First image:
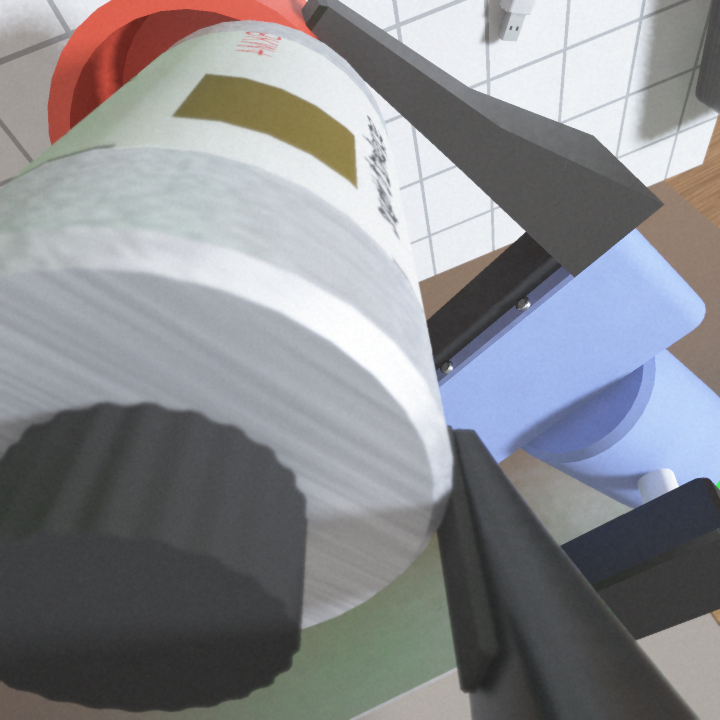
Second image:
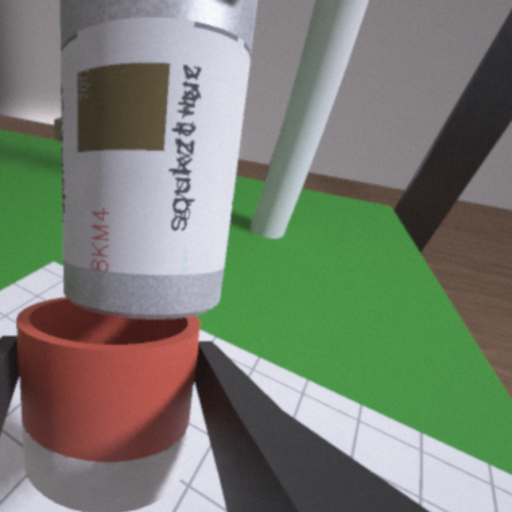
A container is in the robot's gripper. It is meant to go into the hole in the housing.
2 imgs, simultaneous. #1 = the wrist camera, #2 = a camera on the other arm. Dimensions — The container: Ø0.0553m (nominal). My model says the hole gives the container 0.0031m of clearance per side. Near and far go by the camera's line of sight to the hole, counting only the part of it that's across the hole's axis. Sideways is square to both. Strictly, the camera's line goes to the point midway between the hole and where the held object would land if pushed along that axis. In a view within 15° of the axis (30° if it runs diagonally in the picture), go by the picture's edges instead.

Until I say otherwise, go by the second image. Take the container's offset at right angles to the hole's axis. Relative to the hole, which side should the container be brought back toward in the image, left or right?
Left
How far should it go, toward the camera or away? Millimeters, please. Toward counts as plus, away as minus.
-8 mm
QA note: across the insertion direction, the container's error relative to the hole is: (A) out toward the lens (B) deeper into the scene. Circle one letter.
A
